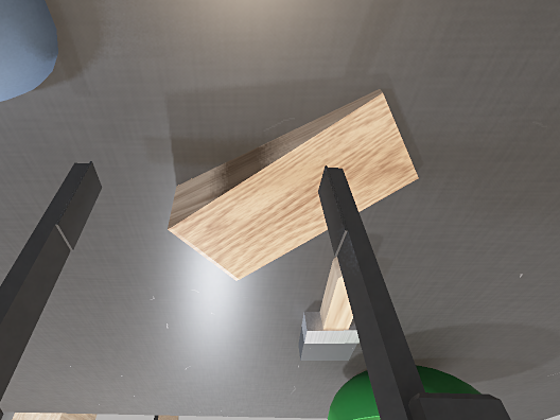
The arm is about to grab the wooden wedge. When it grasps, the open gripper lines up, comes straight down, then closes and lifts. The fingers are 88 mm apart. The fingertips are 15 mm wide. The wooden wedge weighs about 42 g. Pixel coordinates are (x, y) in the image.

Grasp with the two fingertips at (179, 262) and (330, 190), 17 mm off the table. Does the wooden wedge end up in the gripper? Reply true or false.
false
